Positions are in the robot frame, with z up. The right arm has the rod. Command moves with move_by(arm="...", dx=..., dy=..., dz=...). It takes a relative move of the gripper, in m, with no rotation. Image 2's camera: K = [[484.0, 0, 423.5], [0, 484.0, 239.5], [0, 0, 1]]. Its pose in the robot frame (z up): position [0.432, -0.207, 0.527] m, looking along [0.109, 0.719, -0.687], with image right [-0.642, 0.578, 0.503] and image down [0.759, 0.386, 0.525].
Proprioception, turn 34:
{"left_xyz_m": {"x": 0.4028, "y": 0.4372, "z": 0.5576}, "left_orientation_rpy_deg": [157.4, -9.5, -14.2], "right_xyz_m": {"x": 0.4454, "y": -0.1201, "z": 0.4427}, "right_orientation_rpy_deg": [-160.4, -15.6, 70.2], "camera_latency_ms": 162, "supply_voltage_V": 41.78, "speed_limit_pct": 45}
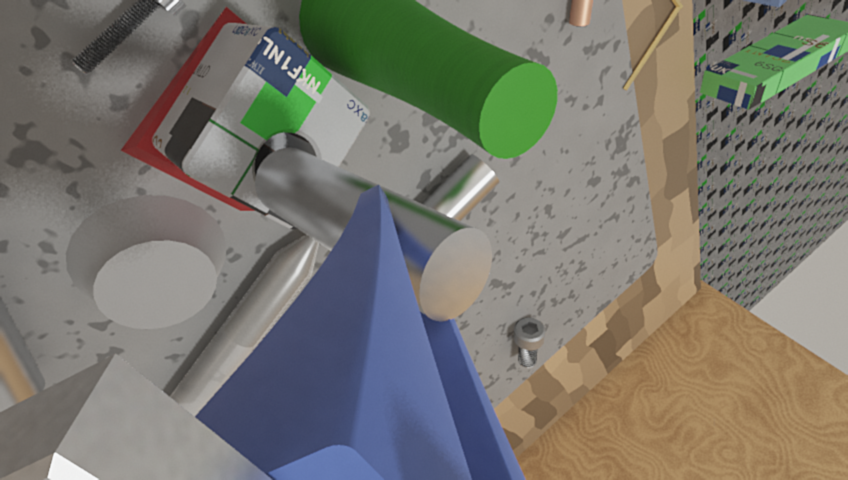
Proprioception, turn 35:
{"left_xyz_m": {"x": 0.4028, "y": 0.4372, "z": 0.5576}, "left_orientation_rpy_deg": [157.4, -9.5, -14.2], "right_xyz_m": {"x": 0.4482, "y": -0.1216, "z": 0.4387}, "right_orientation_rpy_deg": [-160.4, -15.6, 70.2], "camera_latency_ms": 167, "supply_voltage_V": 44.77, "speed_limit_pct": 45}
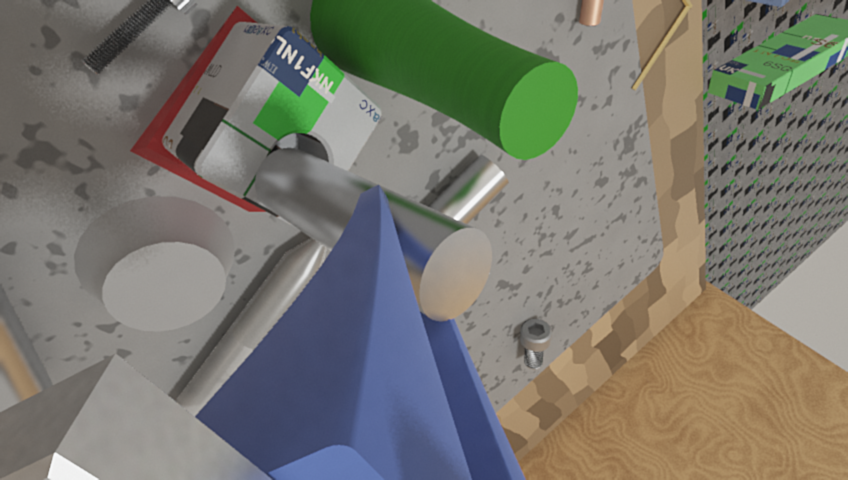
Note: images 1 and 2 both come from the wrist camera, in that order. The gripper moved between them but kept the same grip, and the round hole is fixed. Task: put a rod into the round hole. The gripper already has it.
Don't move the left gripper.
move_by(arm="left", dx=0.0000, dy=0.0000, dz=0.0000)
